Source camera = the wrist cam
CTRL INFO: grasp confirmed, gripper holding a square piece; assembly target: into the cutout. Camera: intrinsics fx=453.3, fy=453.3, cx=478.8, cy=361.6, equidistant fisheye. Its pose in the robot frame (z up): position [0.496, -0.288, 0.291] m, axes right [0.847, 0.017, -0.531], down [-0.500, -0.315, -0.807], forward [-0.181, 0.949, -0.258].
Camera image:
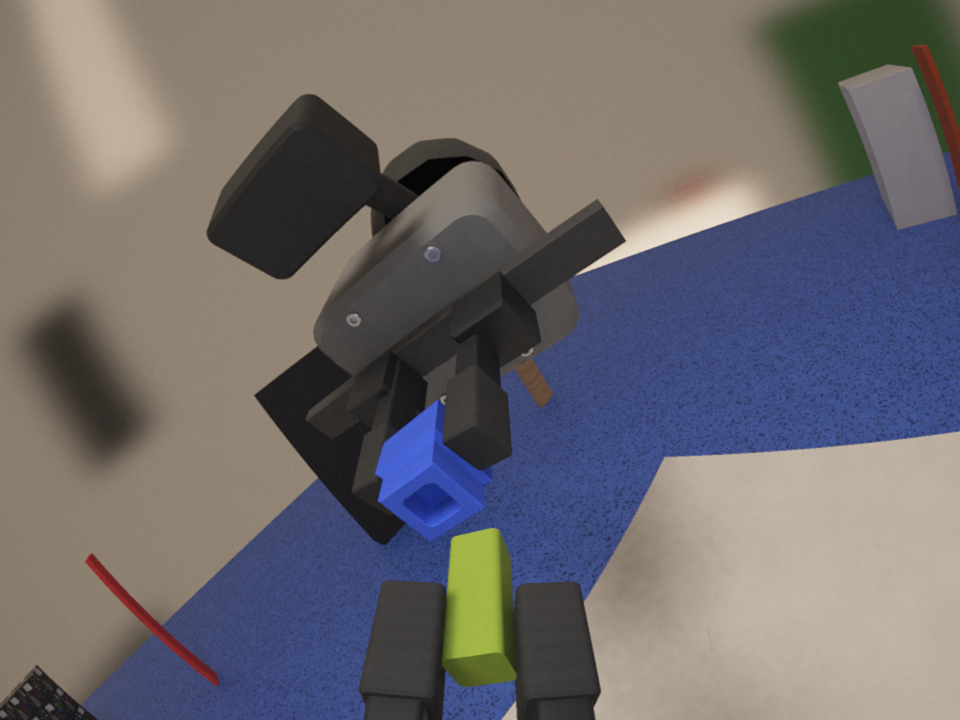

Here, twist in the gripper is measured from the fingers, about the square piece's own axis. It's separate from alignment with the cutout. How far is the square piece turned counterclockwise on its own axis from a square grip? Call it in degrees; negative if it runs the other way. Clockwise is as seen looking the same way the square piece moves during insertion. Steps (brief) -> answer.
Across its tip, its midline runs from (457, 554) to (505, 543)
Square in the fingers, that would run from (456, 549) to (506, 549)
So it's rolled about 18° counterclockwise
So: 18
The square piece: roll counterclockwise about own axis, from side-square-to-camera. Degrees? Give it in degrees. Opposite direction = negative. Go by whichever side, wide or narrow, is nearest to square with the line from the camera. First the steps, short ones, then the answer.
Across its tip, its midline runs from (457, 554) to (505, 543)
Square to the camera, that would run from (456, 549) to (506, 549)
So it's rolled about 18° counterclockwise
So: 18
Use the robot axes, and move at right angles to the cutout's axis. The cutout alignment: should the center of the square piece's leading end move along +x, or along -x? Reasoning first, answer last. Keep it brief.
Move right ≈ -9.7 mm, along [0.82, 0.05, -0.57]
Move farther from the camera ≈ 3.0 mm, along [-0.57, 0.07, -0.82]
x: -9.7 × 0.82 + 3.0 × -0.57 = -9.7 mm
So: -x
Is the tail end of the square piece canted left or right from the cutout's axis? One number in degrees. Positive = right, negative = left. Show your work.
Tip at (481, 549)
20 mm back along its center line: (480, 642)
If it were straight, that would be at (485, 643)
The difference has a component of 5.3 px left
At about 6.93 px/mm, that's 5.3 / 6.93 = 0.8 mm
Its tail end leans asin(0.8 / 20) = 2° that way, so its tip points right
So: -2
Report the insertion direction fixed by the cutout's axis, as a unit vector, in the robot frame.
[0.00, 1.00, 0.09]
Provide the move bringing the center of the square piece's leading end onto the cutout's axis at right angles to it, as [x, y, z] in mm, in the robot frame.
[-9.6, -0.3, 3.1]
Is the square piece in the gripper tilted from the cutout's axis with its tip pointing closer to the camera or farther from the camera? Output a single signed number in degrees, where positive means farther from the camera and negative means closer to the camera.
1
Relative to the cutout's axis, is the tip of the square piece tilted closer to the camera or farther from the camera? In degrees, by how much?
Farther, 1°
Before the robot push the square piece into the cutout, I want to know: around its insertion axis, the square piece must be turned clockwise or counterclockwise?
Counterclockwise
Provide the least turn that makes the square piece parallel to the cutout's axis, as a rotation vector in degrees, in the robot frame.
[2, 0, 1]
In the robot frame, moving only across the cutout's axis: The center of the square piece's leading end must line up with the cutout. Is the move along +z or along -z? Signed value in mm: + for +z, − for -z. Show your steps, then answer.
Move right ≈ -9.7 mm, along [0.82, 0.05, -0.57]
Move farther from the camera ≈ 3.0 mm, along [-0.57, 0.07, -0.82]
z: -9.7 × -0.57 + 3.0 × -0.82 = 3.1 mm
So: 3.1
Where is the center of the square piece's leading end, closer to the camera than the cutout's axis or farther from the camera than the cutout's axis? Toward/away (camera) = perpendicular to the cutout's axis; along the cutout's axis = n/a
Closer
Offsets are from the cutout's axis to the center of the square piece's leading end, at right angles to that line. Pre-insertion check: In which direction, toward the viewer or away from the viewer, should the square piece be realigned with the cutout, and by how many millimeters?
Away from the viewer, 3.0 mm
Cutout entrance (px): (431, 505)
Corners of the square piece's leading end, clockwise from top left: (448, 537), (498, 526), (512, 560), (465, 569)
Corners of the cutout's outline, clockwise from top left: (399, 503), (431, 481), (462, 507), (430, 528)
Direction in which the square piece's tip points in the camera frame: [0.01, -0.37, 0.93]
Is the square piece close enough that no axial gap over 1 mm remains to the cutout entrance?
No
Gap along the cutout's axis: 15.1 mm
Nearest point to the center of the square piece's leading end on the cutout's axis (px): (426, 558)
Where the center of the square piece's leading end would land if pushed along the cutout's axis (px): (478, 496)
